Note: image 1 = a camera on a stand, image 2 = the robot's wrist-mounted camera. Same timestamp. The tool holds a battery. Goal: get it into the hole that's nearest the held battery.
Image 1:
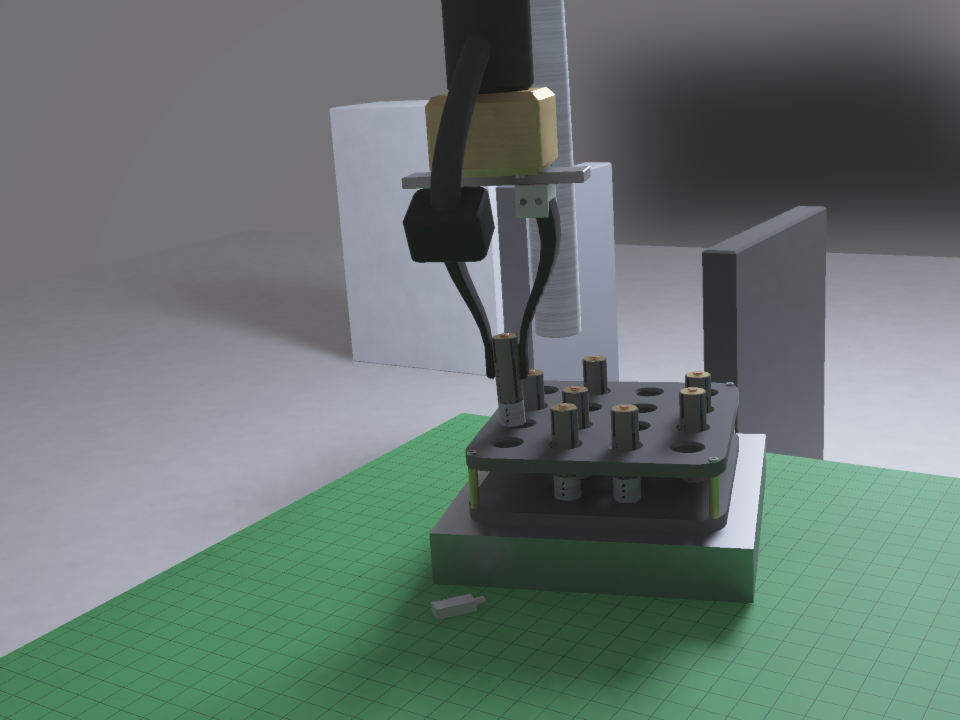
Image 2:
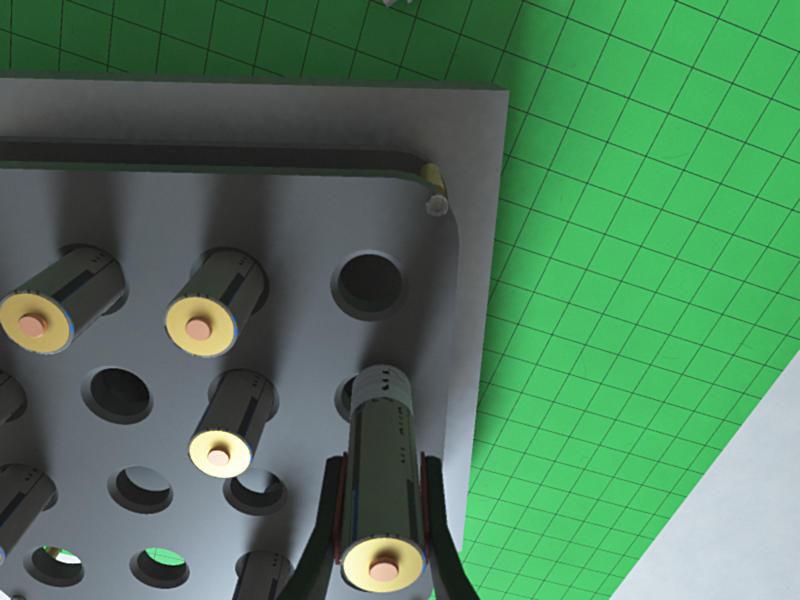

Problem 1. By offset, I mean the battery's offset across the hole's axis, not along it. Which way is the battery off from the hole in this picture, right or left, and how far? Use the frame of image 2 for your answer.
Right, 2.7 mm
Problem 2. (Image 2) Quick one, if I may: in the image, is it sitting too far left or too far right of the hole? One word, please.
right
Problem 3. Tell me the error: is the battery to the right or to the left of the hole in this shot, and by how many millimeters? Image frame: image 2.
To the right, 2.7 millimeters
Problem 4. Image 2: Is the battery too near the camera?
Yes
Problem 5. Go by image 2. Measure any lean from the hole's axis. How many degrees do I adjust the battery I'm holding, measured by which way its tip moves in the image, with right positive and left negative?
2°
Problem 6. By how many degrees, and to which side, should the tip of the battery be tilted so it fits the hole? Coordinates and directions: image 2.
2° to the right
